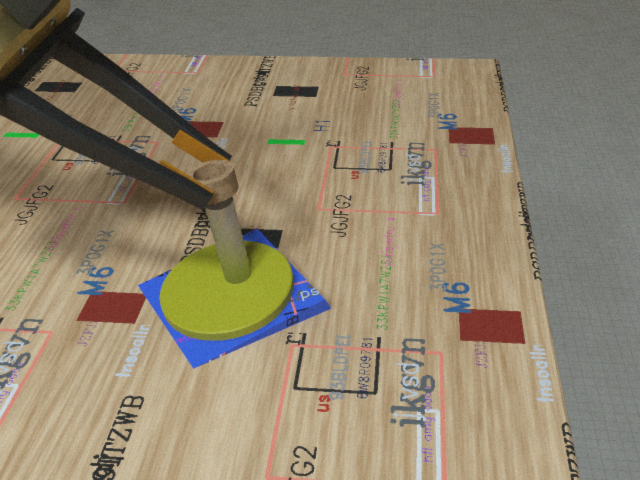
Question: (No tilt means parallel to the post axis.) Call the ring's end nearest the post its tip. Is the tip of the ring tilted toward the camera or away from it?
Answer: toward
